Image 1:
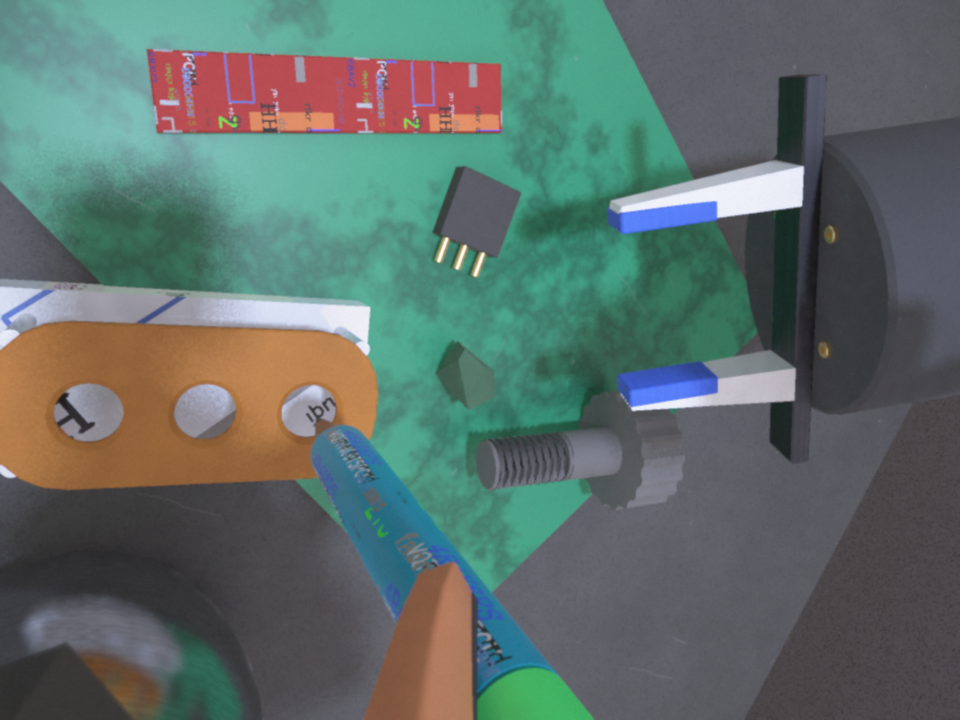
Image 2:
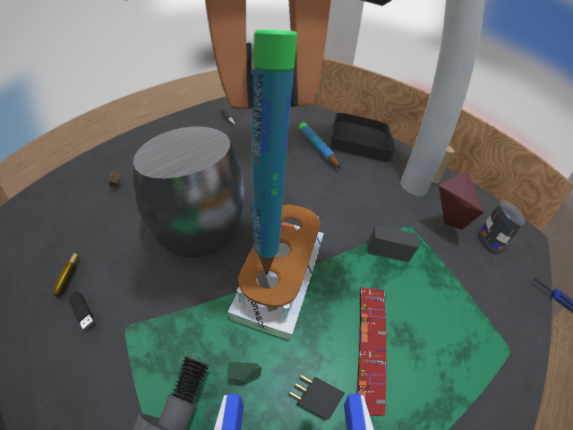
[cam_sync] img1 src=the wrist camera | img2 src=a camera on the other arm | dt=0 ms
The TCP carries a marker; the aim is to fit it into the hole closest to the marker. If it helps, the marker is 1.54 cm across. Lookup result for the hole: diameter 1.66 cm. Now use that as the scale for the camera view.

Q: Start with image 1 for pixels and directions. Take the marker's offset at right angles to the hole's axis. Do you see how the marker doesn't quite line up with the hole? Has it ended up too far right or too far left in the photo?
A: It's ended up too far right.
